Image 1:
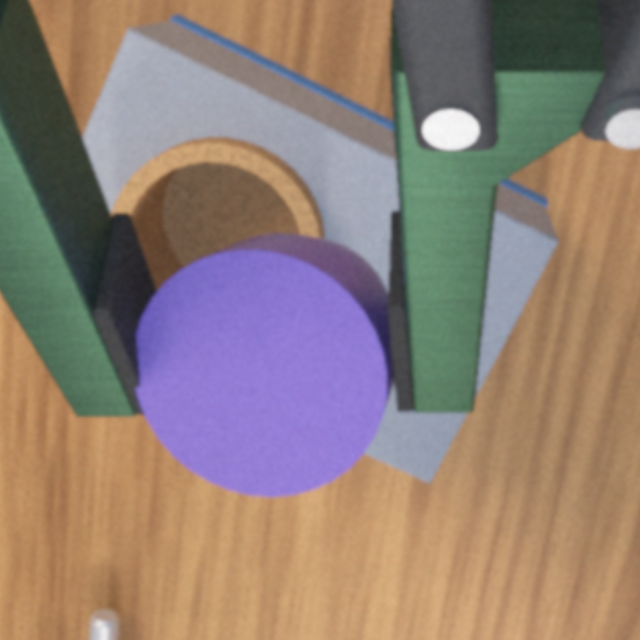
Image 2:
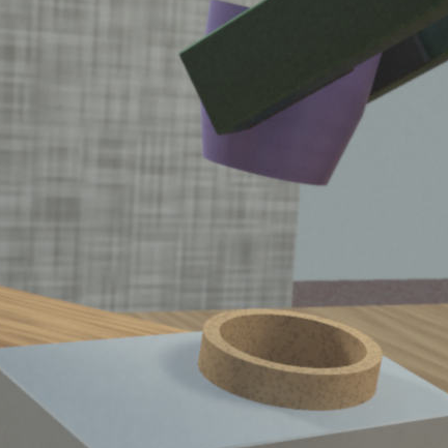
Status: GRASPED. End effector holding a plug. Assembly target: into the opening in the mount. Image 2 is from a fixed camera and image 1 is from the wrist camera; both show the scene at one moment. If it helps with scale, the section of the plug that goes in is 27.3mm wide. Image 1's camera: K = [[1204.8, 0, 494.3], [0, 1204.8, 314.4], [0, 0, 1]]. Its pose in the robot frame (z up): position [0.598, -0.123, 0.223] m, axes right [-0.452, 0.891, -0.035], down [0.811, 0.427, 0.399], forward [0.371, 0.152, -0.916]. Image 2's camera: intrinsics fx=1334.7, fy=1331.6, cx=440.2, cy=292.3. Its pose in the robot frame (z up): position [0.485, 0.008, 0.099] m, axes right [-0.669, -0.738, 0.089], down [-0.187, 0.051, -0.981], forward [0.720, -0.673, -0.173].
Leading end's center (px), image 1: (314, 315)
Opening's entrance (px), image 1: (214, 249)
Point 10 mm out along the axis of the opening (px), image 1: (201, 263)
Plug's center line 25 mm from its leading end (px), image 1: (258, 376)
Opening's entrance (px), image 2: (293, 339)
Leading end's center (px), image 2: (265, 170)
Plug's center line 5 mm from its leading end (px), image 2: (271, 140)
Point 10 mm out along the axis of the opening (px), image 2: (302, 289)
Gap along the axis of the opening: 3.46 cm
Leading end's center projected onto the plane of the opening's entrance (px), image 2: (234, 363)
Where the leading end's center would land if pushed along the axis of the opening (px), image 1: (338, 255)
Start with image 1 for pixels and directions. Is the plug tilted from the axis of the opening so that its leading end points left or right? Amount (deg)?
Right, 8°
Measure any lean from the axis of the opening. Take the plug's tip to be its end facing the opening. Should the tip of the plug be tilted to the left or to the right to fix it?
The tip should be tilted to the left.
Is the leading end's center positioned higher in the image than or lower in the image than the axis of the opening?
Lower
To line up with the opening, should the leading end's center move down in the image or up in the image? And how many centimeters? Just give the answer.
Up, 0.13 cm
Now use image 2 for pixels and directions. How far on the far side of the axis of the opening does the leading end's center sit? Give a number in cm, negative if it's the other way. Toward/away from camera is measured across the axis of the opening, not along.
-1.69
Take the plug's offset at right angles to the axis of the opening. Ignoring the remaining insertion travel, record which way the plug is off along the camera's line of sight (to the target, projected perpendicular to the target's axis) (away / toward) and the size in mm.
Toward, 16.9 mm
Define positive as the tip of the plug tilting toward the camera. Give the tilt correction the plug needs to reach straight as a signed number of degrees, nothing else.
-7
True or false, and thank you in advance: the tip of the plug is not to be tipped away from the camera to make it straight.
False
